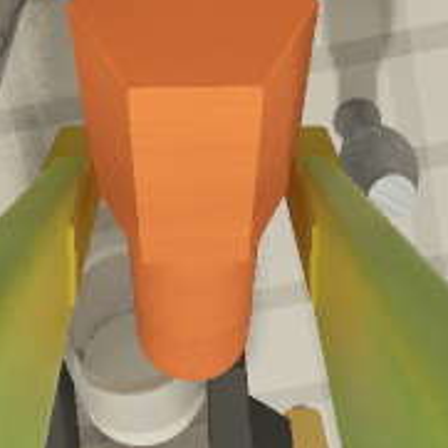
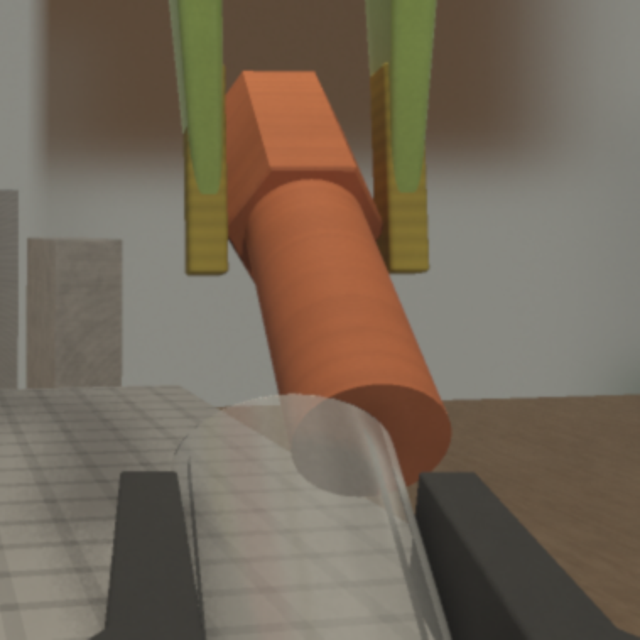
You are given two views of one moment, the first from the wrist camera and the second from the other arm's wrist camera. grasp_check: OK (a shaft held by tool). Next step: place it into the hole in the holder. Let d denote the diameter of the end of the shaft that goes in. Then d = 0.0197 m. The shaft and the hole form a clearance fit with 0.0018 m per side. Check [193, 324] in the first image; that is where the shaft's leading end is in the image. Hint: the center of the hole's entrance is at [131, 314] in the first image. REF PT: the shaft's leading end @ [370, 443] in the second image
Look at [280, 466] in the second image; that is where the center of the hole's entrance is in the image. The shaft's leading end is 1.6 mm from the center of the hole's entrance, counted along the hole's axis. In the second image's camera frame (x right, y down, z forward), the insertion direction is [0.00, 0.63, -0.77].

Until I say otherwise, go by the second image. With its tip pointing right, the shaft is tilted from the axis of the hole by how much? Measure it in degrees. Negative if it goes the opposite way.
1
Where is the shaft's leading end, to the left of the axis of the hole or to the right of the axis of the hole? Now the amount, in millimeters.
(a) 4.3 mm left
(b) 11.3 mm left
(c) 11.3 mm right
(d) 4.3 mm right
c
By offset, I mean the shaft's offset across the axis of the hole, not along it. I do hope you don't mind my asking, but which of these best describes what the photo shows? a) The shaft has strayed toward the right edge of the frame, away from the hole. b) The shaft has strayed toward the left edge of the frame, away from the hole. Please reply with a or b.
a
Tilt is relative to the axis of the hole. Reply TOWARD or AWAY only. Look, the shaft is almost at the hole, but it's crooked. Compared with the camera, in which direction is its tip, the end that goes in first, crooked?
TOWARD
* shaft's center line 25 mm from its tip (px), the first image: [193, 259]
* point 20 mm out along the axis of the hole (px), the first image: [123, 275]
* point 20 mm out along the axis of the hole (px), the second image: [259, 349]
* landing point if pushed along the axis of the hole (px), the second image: [373, 453]
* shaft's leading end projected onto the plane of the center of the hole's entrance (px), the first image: [193, 327]
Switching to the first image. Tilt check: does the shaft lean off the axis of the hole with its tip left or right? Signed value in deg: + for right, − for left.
-1
